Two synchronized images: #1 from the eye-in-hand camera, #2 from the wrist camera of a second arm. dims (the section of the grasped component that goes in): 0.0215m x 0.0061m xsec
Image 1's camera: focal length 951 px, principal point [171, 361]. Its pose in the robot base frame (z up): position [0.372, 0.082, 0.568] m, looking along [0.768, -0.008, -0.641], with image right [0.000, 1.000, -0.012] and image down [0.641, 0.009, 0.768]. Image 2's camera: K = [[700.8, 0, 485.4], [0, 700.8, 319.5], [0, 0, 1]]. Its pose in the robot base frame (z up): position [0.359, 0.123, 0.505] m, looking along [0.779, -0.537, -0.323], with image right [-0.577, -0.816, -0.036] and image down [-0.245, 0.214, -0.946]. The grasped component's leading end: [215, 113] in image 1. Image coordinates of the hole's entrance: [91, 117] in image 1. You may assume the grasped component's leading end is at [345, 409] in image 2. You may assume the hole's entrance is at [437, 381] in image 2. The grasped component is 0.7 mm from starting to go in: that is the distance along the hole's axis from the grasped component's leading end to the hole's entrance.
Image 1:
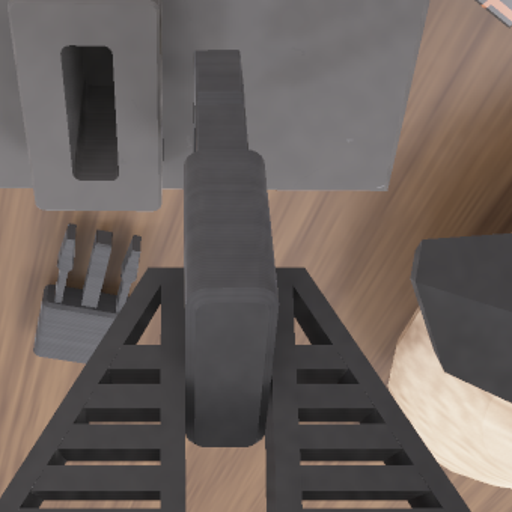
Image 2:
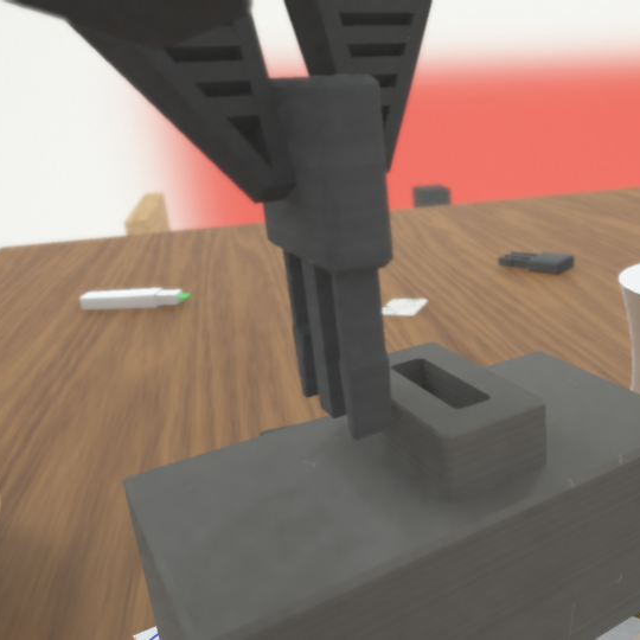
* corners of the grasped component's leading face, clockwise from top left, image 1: [193, 50], [240, 49], [234, 170], [192, 170]
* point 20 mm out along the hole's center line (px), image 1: [80, 213]
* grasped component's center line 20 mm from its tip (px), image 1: [220, 208]
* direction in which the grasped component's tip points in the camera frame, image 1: [0.00, -0.76, 0.65]
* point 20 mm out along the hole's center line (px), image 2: [430, 264]
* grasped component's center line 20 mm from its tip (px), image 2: [330, 283]
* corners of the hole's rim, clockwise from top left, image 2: [388, 366], [421, 357], [493, 398], [457, 410]
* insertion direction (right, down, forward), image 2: [0.04, 0.95, 0.32]
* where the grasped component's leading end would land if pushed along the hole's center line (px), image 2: [345, 413]
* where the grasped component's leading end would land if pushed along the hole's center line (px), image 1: [215, 110]
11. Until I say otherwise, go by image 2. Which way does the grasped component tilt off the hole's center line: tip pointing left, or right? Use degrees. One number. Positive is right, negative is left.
0
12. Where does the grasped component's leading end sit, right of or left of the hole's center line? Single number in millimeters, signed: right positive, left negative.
-14.8
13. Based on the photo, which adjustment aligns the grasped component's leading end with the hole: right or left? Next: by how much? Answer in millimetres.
right, 14.8 mm
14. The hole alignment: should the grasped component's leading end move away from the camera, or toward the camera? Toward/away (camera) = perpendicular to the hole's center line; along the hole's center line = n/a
away
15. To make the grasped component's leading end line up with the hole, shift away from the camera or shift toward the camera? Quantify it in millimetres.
away, 8.7 mm
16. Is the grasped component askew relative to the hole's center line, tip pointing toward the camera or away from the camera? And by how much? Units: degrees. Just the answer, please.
away, 1°
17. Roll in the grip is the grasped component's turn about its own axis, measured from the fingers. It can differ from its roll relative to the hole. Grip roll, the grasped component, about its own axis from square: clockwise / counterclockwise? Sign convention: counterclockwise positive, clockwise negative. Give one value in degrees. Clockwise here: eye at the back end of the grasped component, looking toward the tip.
1
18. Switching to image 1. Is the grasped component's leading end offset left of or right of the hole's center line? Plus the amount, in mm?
right, 17.0 mm
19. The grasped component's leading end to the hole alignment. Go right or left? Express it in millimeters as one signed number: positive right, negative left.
-17.0
